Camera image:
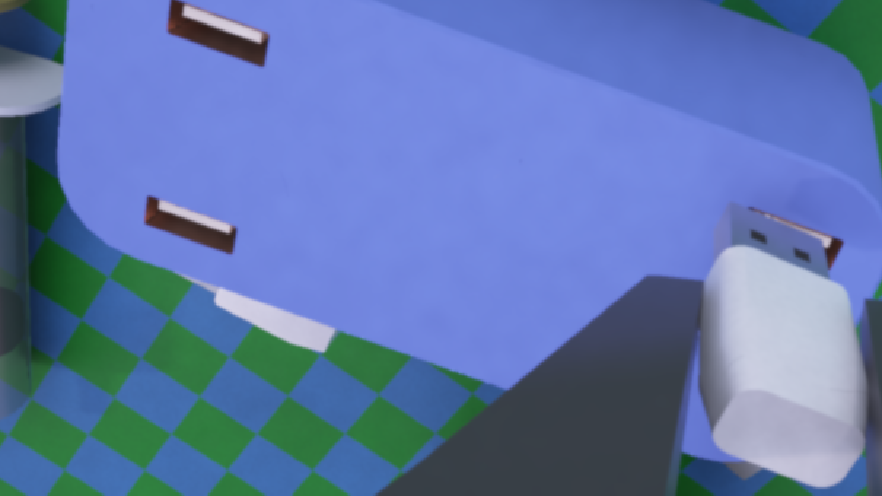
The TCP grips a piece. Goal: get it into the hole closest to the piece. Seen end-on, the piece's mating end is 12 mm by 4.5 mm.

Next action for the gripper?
Swing the piece's tail end 4.9 deg left, pivoting on its tip. Twist it 5.9 deg counterclockwise, as seen from its tail end. Shift the piece 2.5 mm right and 2.4 mm to the far side. Then slide it straight in.
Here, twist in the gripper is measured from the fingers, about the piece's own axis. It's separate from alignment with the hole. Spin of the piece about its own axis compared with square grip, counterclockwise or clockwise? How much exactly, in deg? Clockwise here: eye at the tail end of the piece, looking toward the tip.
Clockwise, 21.8 deg
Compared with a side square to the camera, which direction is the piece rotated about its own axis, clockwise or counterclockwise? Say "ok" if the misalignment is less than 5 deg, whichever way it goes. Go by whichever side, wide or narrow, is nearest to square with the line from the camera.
Clockwise
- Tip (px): (768, 234)
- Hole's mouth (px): (789, 239)
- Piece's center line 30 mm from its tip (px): (786, 414)
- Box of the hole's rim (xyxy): [734, 205, 845, 271]
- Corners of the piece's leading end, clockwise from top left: (729, 199), (823, 239), (805, 269), (712, 230)
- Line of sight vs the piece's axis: 31.2 deg
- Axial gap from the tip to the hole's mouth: 3.2 mm
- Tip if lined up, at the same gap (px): (788, 253)
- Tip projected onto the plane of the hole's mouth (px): (769, 220)
